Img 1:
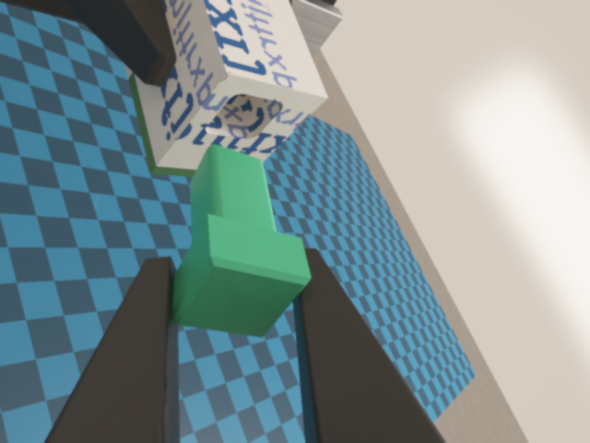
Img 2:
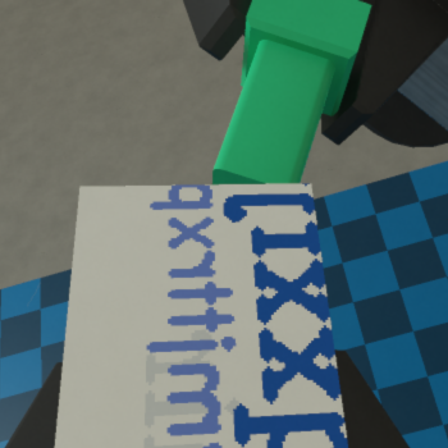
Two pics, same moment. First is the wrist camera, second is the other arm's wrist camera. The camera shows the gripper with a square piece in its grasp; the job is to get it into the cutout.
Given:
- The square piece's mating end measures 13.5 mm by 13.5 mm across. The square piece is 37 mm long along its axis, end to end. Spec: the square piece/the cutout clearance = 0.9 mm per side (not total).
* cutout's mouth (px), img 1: (244, 118)
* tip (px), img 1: (226, 174)
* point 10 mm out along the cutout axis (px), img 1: (256, 153)
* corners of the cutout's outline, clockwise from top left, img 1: (234, 91), (287, 103), (253, 140), (202, 132)
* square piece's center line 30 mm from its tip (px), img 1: (237, 274)
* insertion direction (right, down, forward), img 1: [-0.30, -0.89, 0.35]
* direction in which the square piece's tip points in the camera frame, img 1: [-0.17, -0.69, 0.70]
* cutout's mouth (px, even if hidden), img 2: (216, 242)
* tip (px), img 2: (251, 198)
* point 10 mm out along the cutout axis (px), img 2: (214, 190)
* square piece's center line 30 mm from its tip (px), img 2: (300, 52)
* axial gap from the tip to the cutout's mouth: 12.9 mm
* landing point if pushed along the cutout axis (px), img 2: (256, 263)
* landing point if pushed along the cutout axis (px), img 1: (212, 127)

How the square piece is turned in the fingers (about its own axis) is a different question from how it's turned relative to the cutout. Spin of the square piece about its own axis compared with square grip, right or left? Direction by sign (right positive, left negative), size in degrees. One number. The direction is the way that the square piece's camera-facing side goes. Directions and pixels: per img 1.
+26.5

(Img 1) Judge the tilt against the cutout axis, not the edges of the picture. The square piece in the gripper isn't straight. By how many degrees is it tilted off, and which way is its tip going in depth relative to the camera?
24.0°, tip away from the camera

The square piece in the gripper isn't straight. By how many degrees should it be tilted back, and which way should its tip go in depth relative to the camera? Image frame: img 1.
24.0°, tip toward the camera

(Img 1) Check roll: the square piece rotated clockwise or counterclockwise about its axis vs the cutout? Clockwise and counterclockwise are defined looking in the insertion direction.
counterclockwise

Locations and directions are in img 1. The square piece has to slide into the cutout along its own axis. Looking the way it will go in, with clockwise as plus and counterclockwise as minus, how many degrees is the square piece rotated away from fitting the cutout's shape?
-3.9°

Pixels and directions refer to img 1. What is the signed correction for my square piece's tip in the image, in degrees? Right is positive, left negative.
-5.4°

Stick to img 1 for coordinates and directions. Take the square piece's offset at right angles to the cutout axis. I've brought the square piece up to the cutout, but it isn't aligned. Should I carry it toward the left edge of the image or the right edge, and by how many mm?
The right edge, 8.1 mm

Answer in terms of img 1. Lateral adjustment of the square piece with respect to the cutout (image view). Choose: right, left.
Right

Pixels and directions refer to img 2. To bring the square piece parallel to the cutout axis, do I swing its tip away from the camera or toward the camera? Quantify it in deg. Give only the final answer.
toward, 14.1°

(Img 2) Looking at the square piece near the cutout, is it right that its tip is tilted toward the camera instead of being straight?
No

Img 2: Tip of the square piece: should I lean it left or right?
Right.

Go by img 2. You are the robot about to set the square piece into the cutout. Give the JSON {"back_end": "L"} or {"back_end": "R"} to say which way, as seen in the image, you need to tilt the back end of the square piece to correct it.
{"back_end": "L"}
